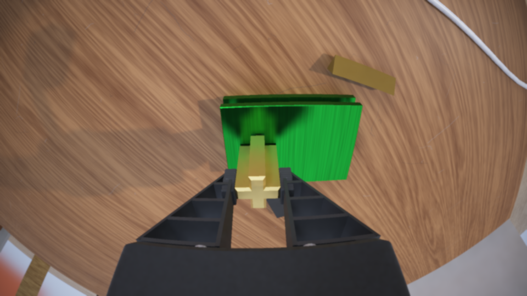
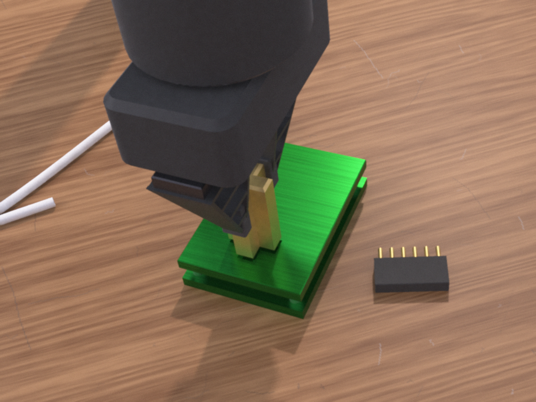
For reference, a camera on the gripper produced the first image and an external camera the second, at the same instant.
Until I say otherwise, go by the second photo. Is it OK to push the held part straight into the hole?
Yes. It's lined up and straight, so push it straight in.
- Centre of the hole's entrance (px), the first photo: (258, 148)
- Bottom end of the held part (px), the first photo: (258, 149)
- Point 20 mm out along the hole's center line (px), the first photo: (258, 169)
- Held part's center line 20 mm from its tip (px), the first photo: (258, 170)
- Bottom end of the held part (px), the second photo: (255, 239)
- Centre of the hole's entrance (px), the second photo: (255, 241)
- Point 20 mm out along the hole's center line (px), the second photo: (250, 210)
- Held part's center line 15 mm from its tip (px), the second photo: (251, 216)
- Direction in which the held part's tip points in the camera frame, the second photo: [0.11, 0.68, 0.72]
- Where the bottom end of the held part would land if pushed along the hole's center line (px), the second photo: (255, 241)
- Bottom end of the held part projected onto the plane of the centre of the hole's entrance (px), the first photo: (258, 148)
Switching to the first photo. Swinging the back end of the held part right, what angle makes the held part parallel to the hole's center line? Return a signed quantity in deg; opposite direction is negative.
0
